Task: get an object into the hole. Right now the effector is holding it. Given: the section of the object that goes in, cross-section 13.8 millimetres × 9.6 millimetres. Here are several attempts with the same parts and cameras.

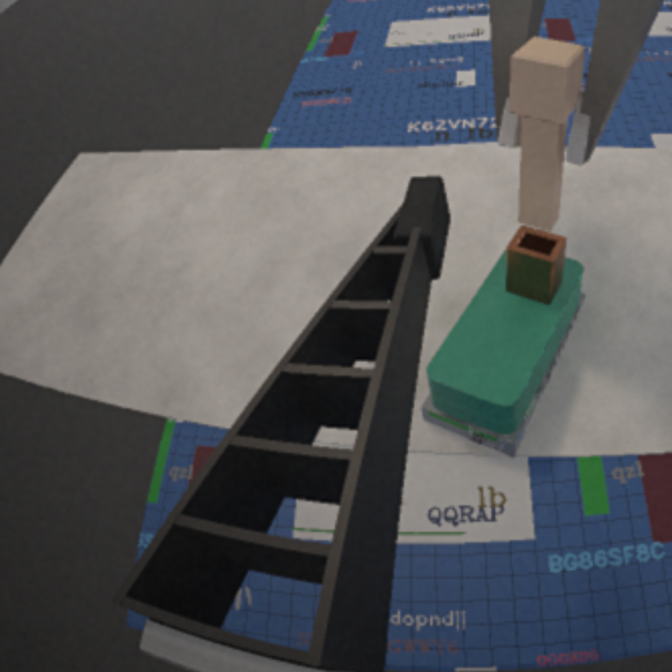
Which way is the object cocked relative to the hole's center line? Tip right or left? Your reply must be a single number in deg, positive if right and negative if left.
0
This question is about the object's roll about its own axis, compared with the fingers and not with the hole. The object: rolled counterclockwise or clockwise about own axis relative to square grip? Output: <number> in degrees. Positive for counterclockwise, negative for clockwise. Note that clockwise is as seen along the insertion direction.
0
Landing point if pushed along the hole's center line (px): (537, 242)
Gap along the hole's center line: 12 mm

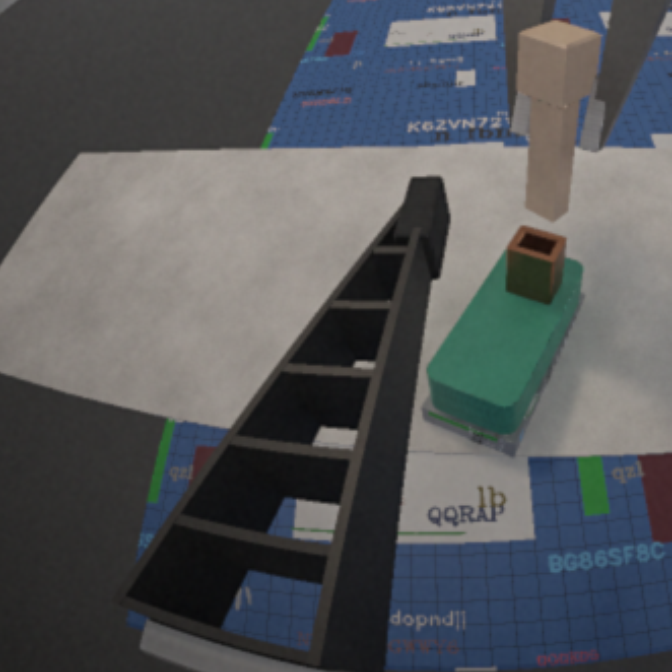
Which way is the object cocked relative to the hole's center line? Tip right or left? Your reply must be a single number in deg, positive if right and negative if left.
-1
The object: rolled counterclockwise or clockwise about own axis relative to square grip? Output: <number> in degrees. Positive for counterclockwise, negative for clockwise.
-18
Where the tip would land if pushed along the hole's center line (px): (543, 245)
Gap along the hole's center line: 19 mm

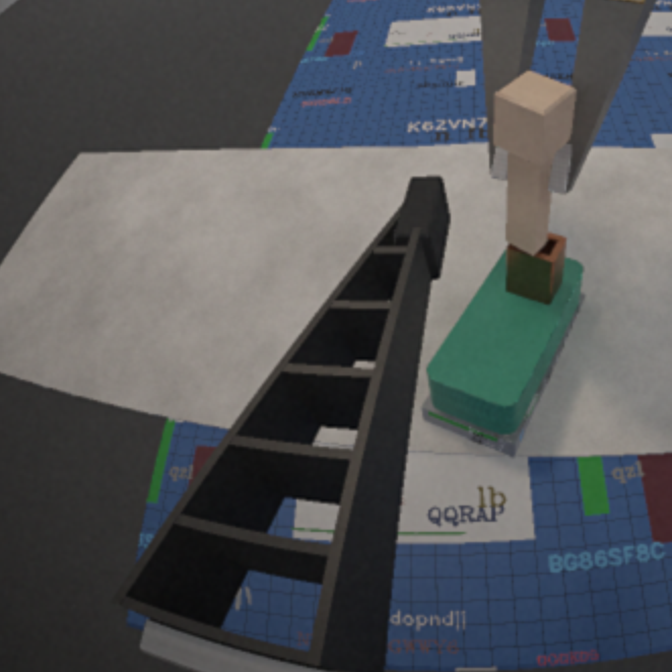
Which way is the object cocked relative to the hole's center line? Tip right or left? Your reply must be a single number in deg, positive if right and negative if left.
-1
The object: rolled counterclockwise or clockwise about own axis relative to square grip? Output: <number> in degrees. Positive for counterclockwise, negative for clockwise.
-12
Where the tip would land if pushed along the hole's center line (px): (526, 245)
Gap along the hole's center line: 2 mm

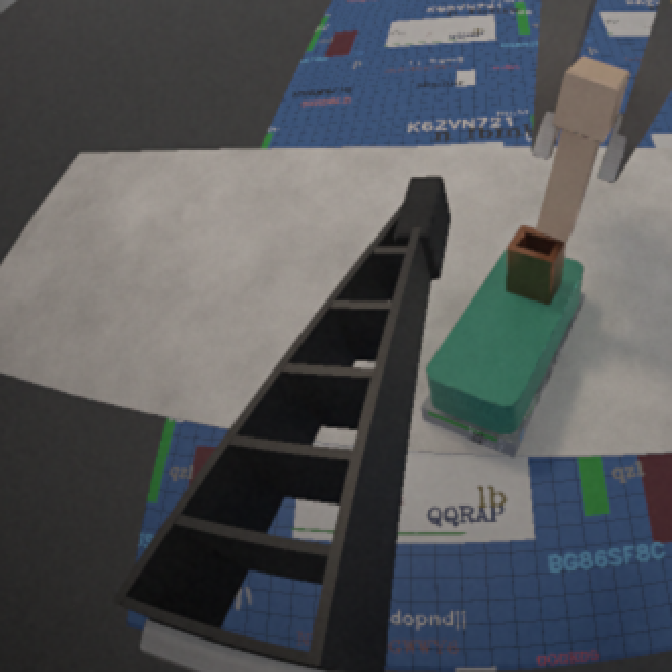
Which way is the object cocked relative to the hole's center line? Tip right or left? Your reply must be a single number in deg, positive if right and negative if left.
-9
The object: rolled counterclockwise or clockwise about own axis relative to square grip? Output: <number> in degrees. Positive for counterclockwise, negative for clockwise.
-3
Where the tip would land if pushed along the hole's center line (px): (554, 236)
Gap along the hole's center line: 4 mm

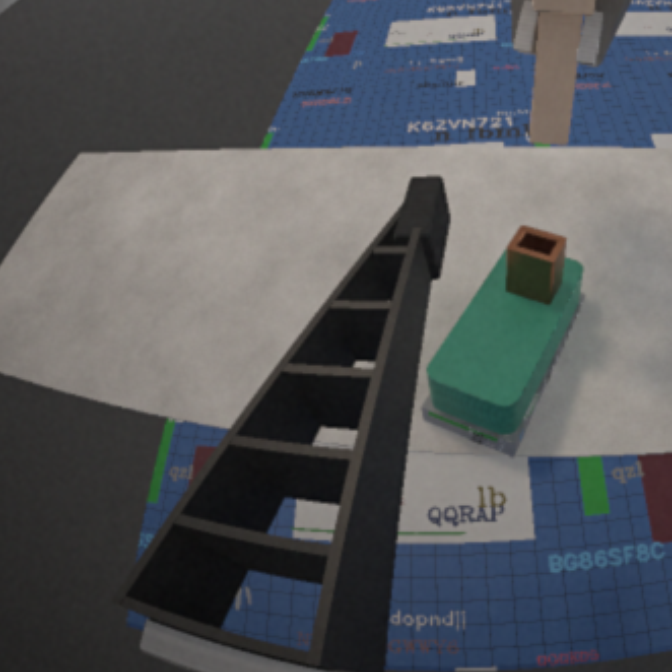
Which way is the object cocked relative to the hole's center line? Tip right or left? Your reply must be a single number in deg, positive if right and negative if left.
-2
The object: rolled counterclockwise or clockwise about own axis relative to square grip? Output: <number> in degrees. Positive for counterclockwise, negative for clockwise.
+22
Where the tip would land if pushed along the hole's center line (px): (541, 235)
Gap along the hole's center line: 47 mm

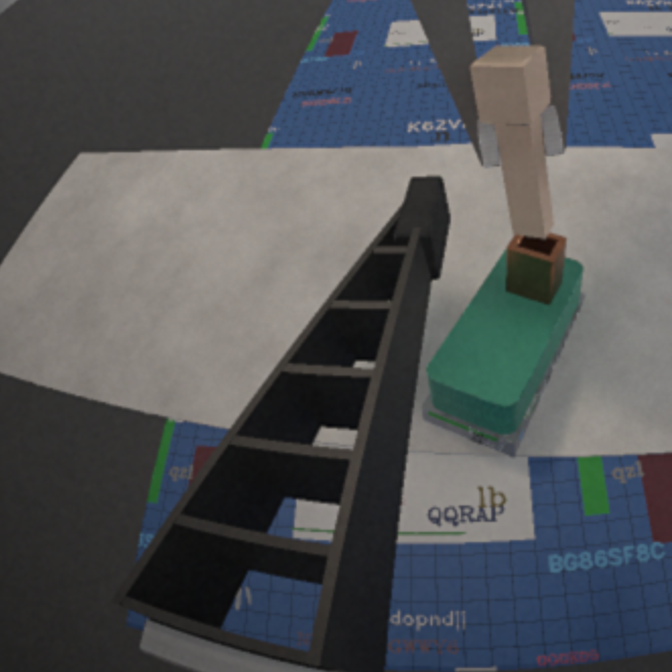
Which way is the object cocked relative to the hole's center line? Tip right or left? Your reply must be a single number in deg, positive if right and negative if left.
+10
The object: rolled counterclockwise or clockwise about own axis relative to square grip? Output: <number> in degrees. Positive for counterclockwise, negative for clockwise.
-31
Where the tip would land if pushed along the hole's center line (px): (532, 248)
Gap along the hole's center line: 10 mm

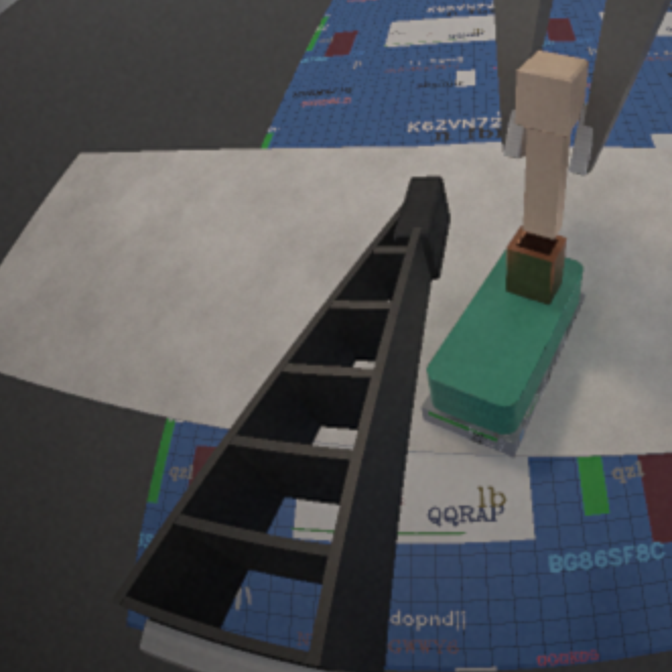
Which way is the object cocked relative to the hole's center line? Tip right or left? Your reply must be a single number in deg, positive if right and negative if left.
0
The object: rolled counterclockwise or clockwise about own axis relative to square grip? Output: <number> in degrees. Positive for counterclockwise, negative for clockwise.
0
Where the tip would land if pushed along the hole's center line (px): (541, 237)
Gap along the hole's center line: 5 mm

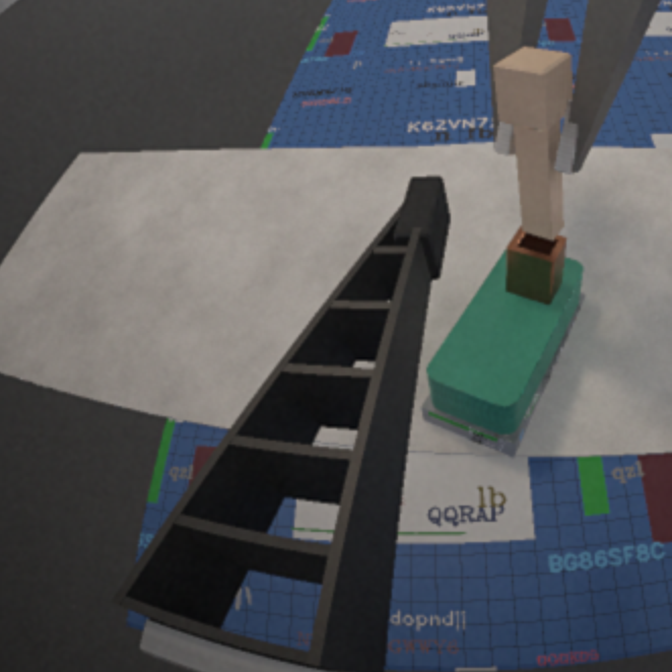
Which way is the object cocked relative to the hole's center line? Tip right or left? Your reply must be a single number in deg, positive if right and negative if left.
+6
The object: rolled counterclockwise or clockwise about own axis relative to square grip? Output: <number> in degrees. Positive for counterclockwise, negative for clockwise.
+2
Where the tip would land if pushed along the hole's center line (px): (542, 244)
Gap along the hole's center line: 8 mm
